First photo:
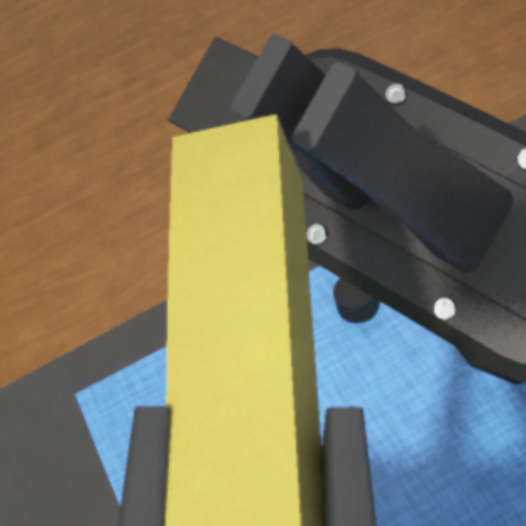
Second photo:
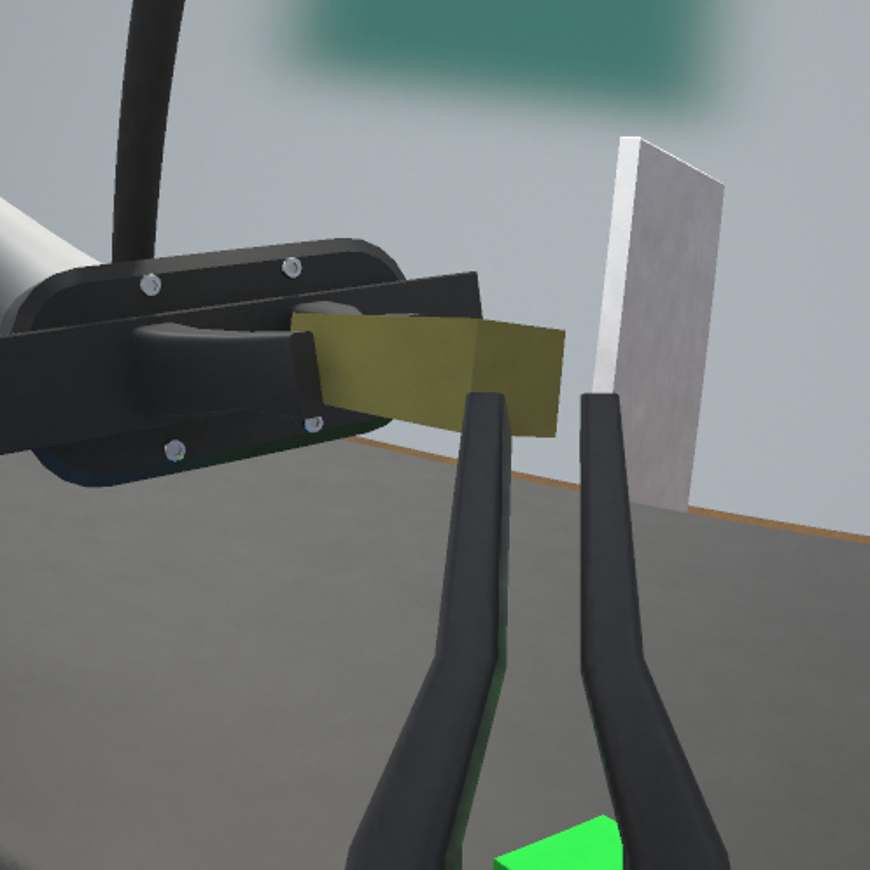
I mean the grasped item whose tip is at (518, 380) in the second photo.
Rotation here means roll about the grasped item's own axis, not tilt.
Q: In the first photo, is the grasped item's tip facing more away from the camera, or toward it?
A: Away
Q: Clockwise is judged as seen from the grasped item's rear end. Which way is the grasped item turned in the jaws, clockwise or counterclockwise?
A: Counterclockwise
